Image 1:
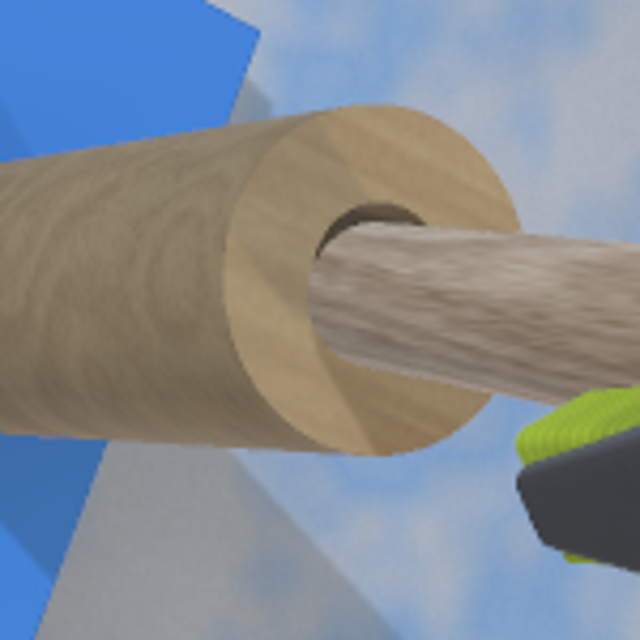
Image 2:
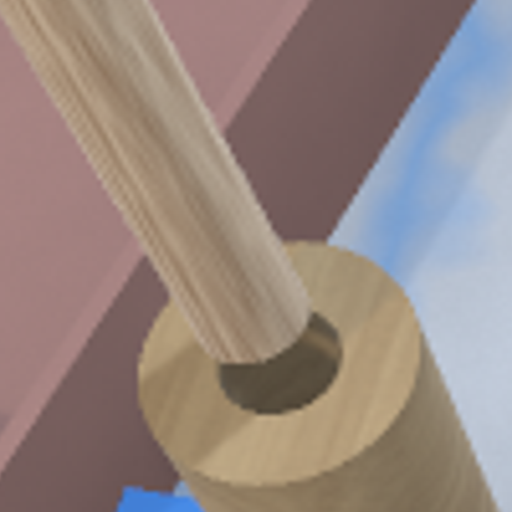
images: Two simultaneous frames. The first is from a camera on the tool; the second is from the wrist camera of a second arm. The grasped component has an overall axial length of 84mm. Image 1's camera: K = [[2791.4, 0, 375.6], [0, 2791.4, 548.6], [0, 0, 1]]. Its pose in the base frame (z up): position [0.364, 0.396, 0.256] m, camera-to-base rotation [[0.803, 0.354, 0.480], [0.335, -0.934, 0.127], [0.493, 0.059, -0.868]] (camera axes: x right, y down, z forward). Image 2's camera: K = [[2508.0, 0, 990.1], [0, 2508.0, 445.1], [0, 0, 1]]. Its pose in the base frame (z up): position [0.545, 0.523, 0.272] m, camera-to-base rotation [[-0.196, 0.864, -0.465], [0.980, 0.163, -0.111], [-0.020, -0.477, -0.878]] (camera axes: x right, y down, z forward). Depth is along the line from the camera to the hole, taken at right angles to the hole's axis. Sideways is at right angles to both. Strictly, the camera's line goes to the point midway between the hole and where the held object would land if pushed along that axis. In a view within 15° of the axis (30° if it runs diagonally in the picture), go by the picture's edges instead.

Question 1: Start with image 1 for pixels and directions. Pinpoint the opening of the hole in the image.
(380, 280)
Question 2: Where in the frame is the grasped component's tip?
(375, 295)
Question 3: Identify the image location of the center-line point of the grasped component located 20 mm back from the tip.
(493, 312)
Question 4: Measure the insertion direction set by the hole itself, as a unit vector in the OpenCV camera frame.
[-0.49, -0.06, 0.87]
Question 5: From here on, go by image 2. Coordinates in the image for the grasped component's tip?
(254, 319)
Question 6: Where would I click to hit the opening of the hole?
(279, 360)
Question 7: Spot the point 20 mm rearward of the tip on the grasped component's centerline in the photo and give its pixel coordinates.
(164, 161)
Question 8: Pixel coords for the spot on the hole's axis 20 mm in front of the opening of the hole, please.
(211, 232)
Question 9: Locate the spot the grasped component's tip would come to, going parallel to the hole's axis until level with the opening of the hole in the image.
(265, 339)
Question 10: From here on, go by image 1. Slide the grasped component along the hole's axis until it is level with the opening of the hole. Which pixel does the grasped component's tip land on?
(350, 296)
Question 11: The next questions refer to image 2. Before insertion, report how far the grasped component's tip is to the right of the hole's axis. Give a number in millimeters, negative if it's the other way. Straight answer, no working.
0
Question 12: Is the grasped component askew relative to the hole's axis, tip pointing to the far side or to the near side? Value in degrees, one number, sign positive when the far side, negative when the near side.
-9
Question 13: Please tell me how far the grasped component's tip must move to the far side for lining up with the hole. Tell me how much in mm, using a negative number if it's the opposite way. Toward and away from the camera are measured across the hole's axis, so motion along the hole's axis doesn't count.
-3
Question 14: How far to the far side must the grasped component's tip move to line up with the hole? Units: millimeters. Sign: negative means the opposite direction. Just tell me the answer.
-3
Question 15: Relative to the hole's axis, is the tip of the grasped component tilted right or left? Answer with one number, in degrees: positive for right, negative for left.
1
